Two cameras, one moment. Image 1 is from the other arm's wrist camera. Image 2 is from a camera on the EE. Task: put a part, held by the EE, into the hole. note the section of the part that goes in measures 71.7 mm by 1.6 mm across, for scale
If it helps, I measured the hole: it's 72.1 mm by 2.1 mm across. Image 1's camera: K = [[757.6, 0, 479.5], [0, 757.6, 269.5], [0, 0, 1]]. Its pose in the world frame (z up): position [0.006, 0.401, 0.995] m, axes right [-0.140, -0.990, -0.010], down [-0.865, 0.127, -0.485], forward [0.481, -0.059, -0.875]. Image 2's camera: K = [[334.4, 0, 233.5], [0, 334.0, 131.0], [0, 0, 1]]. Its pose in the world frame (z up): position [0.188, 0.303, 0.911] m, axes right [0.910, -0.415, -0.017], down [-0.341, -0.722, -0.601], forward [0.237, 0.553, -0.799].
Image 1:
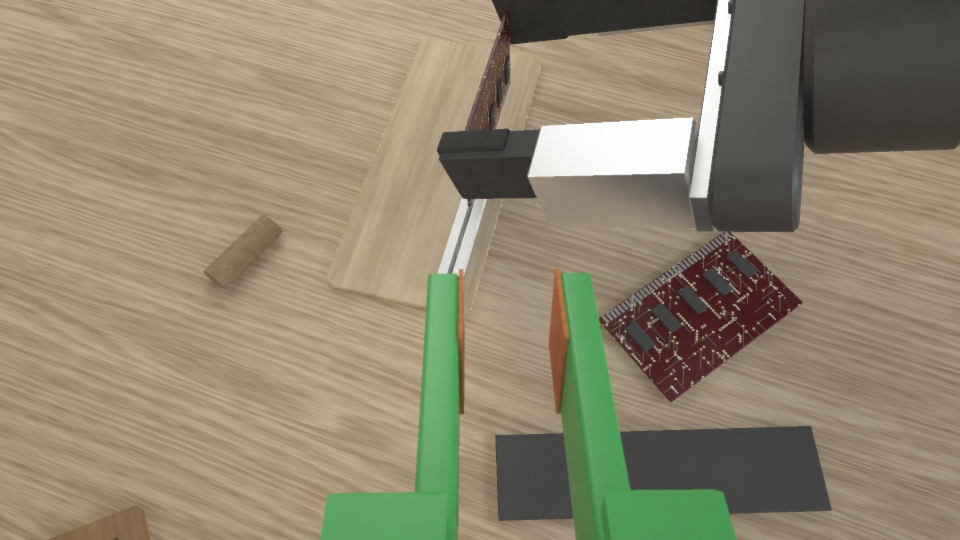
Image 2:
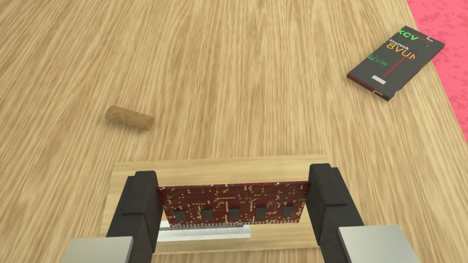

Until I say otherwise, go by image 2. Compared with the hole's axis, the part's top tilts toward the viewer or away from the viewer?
away

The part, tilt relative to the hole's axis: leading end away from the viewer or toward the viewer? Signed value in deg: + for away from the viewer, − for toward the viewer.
-2.1

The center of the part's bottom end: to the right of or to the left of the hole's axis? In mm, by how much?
right, 30.4 mm

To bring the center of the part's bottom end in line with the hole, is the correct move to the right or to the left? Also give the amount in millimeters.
left, 30.4 mm

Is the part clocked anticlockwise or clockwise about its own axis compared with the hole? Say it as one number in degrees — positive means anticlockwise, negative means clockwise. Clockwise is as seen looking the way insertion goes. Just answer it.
0.0

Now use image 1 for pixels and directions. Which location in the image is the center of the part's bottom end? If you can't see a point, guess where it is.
(490, 141)

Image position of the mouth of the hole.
(471, 203)

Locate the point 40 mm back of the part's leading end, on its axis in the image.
(486, 76)

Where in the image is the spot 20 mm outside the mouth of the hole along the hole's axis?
(470, 175)

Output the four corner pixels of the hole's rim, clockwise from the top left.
(488, 139), (493, 140), (452, 273), (447, 272)

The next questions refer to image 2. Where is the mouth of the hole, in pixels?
(180, 228)

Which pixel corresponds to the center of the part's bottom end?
(234, 224)

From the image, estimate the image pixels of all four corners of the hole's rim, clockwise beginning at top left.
(119, 229), (241, 223), (241, 227), (118, 232)

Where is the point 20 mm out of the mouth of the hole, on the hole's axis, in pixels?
(174, 214)

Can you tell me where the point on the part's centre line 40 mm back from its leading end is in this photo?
(233, 188)

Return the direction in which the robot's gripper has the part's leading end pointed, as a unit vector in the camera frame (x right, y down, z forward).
[0.01, 0.63, 0.77]

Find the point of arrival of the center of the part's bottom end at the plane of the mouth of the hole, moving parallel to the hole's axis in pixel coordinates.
(234, 226)

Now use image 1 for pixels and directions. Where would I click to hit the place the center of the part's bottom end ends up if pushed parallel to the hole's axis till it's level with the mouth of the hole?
(490, 147)
